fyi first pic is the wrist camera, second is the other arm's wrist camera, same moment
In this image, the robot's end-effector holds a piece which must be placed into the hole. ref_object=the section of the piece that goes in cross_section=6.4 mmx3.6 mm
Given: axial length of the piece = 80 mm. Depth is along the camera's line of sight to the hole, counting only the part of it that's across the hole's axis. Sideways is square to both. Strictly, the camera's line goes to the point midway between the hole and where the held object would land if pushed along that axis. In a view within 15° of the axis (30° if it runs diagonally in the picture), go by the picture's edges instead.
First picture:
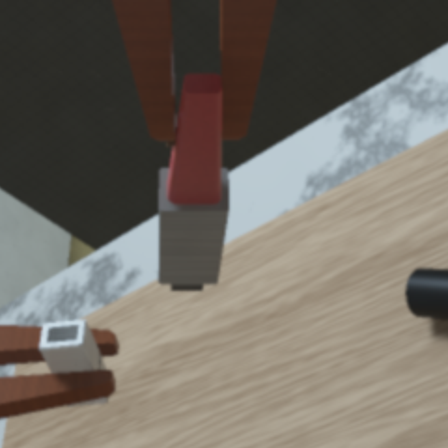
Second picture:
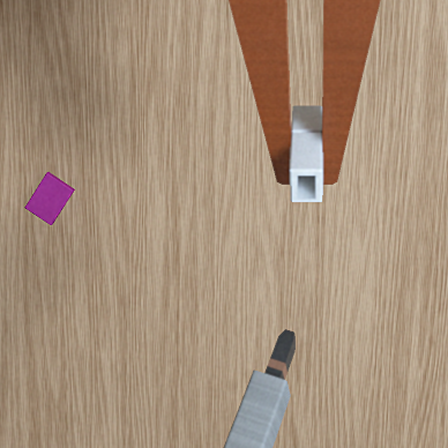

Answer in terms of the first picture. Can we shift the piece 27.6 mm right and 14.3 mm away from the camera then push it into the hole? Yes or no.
No. That move goes the wrong way. Swing the piece's back end 5° left and 22° away from the camera, pivoting on its tip. Shift the piece 27.6 mm left and 14.3 mm away from the camera. Then push it straight in.

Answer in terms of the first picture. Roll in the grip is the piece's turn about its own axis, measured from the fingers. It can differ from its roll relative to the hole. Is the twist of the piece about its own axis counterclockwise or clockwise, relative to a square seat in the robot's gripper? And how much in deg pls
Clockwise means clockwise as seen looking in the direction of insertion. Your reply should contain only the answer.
0°
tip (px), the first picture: (186, 286)
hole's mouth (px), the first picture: (62, 333)
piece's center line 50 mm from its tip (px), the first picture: (195, 179)
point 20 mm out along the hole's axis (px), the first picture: (37, 276)
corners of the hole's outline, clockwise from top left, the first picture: (48, 327), (79, 324), (77, 340), (46, 343)
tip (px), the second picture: (290, 333)
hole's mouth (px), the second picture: (306, 187)
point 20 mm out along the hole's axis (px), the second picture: (305, 259)
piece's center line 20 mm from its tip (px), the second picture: (258, 421)
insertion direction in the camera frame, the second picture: [0.00, -0.66, 0.75]
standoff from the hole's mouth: 16.4 mm
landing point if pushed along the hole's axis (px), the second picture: (292, 276)
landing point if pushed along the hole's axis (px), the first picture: (200, 334)

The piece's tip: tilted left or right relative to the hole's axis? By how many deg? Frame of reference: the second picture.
right, 18°

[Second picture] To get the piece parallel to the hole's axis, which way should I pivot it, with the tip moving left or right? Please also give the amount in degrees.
left, 18°
